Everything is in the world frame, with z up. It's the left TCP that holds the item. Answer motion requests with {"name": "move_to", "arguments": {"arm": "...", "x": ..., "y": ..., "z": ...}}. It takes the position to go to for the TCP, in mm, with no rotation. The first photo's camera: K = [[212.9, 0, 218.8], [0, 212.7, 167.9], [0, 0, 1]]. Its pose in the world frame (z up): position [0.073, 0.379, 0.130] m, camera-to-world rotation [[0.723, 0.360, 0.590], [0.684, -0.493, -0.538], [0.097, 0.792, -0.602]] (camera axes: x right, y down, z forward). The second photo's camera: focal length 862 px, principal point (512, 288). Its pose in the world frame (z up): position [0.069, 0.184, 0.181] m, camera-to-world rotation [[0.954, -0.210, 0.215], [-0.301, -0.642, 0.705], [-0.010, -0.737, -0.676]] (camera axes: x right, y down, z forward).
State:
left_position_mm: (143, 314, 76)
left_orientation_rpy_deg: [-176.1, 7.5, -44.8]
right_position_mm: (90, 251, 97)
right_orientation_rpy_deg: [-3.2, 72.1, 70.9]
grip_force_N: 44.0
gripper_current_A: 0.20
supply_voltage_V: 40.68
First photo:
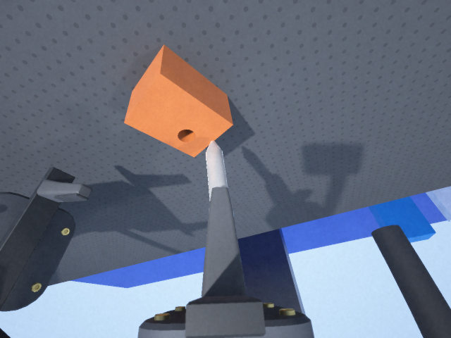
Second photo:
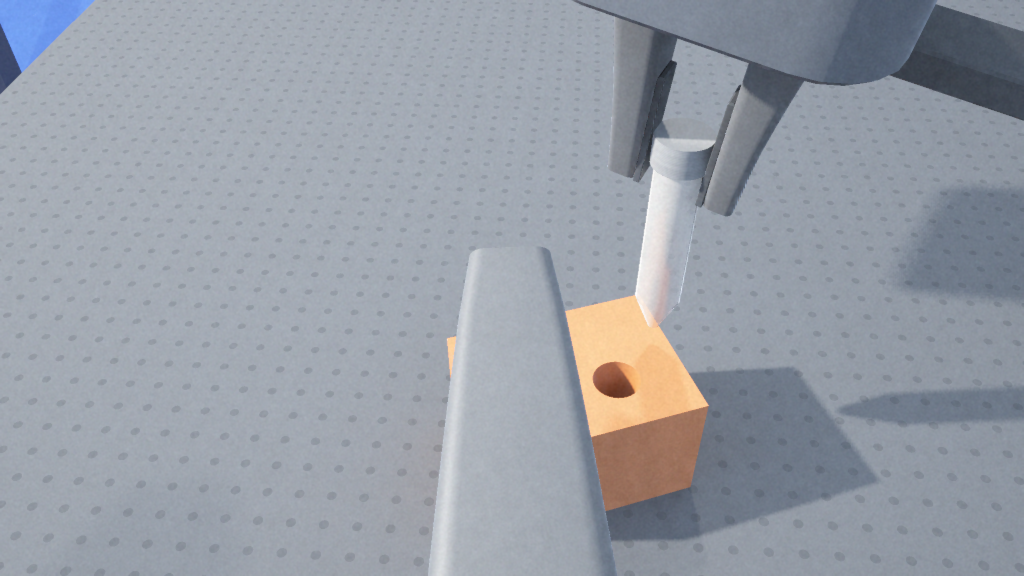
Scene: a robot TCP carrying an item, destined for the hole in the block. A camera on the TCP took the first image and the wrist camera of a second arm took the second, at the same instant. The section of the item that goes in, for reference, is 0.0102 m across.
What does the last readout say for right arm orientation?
[-3.2, 72.1, 70.9]

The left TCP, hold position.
{"name": "move_to", "arguments": {"arm": "left", "x": 143, "y": 314, "z": 76}}

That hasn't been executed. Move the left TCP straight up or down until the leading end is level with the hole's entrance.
{"name": "move_to", "arguments": {"arm": "left", "x": 143, "y": 314, "z": 71}}
